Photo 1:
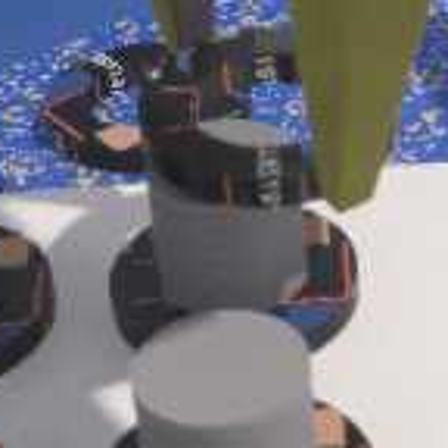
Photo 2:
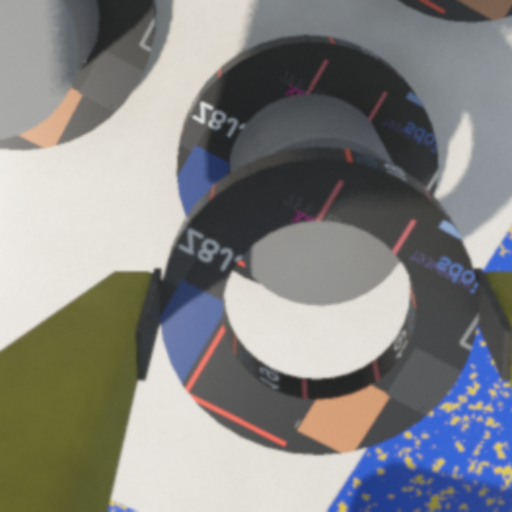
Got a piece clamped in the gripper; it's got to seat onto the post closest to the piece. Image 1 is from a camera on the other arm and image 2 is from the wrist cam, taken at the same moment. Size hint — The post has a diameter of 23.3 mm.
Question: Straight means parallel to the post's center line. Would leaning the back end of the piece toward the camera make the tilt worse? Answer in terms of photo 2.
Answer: Yes

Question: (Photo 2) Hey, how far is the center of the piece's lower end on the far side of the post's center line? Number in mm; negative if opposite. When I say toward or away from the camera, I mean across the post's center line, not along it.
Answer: 8
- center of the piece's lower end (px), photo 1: (271, 128)
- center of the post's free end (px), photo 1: (222, 160)
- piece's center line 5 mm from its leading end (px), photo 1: (269, 101)
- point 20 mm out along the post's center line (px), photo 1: (209, 45)
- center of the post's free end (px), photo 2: (323, 223)
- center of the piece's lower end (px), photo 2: (317, 293)
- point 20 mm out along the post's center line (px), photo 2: (342, 291)
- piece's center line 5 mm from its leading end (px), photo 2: (318, 310)
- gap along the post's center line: 3 mm
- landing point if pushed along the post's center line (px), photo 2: (314, 283)
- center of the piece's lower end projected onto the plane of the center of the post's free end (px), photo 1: (273, 145)
